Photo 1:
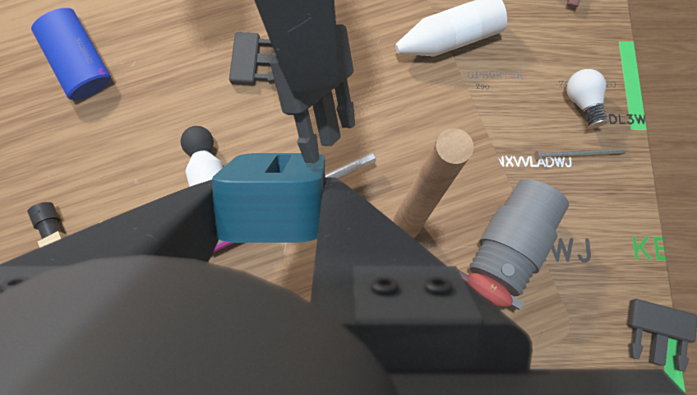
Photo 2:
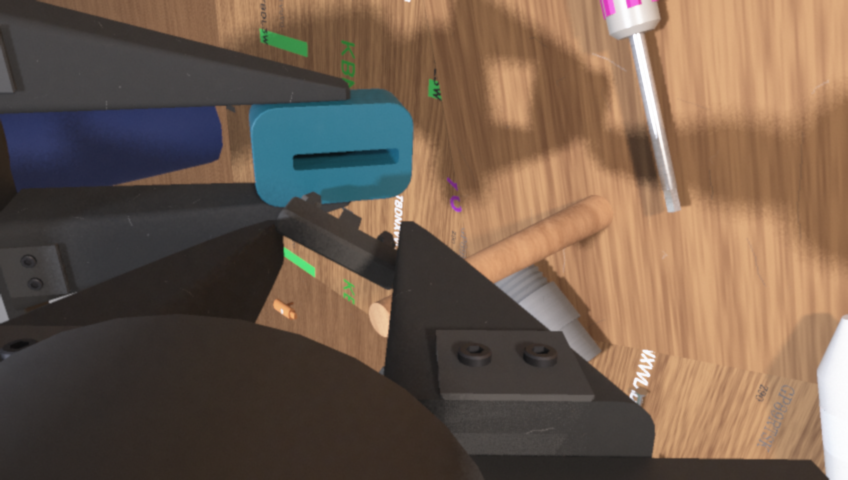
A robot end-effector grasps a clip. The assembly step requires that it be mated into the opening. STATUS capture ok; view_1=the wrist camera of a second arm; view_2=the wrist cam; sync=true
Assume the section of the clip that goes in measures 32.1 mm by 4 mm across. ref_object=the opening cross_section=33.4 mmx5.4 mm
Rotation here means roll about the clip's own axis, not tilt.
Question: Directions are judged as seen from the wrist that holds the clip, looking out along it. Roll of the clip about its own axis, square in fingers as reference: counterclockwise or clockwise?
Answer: clockwise

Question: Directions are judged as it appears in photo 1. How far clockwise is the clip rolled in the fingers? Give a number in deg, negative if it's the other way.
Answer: 29

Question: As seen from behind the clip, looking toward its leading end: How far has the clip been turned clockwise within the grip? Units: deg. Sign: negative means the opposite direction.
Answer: 29

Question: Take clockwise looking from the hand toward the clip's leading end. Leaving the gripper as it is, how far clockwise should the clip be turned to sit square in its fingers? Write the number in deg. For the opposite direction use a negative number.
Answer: -29
